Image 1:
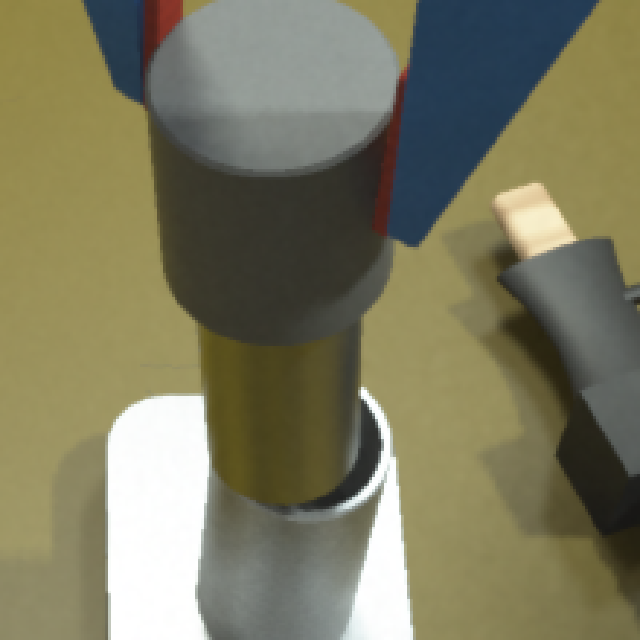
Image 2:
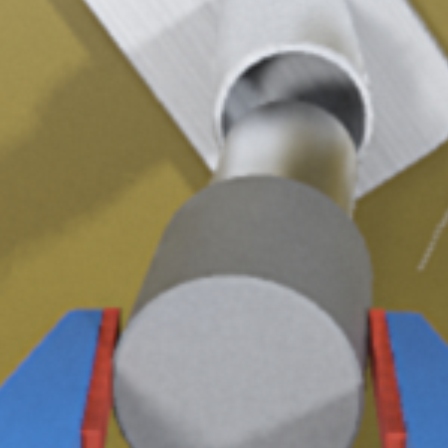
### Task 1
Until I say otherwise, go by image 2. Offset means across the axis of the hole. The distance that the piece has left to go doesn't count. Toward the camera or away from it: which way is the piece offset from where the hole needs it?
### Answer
Away

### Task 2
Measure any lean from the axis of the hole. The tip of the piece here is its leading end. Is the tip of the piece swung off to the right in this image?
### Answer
Yes.

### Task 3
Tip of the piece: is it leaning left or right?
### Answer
Right.

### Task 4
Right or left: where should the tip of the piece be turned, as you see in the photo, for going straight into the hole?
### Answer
left

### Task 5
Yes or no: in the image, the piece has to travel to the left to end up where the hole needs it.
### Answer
No

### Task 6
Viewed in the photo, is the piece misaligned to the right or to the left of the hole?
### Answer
Left
